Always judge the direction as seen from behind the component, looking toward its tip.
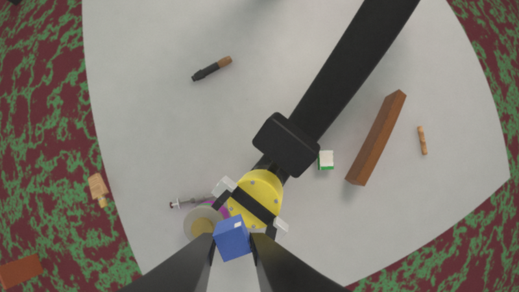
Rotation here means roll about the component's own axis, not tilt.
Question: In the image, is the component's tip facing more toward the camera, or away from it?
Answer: Away
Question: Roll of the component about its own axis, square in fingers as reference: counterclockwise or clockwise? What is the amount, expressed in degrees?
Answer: 21.6° counterclockwise
